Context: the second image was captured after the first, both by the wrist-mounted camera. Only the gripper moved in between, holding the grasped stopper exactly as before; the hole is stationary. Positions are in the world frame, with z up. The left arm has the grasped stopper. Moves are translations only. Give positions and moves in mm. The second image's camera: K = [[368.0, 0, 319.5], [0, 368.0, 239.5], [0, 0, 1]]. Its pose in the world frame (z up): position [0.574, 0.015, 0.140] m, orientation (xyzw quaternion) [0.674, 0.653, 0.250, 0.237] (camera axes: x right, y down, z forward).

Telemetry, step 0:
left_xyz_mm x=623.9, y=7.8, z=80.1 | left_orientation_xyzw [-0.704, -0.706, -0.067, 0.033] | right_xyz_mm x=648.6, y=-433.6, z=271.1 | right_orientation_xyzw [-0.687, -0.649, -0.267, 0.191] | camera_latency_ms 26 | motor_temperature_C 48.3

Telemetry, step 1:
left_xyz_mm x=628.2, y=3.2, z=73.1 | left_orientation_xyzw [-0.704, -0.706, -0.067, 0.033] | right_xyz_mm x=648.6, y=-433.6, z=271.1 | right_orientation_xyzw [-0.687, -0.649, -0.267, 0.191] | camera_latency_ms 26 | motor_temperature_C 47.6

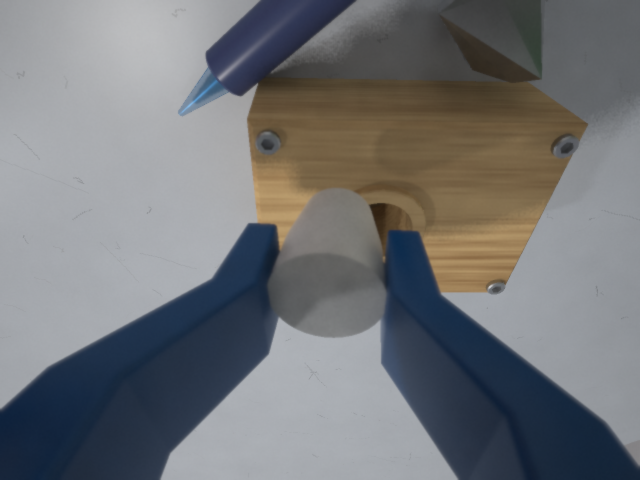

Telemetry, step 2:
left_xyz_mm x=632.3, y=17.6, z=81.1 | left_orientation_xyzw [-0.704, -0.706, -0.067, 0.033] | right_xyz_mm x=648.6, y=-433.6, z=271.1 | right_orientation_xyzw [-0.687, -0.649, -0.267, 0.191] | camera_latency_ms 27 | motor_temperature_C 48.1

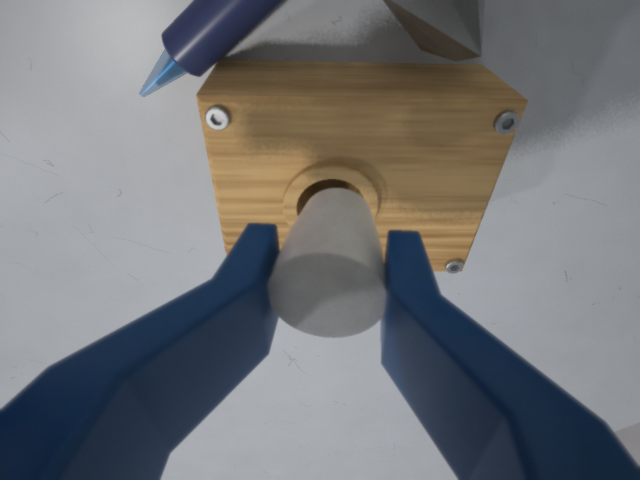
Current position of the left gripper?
x=632.3, y=17.6, z=81.1

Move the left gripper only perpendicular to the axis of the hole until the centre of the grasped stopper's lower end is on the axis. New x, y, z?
x=646.1, y=17.0, z=81.1

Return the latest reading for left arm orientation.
[-0.704, -0.706, -0.067, 0.033]

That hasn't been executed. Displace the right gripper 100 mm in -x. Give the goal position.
x=548.6, y=-433.6, z=271.1

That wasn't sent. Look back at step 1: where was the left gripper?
x=628.2, y=3.2, z=73.1
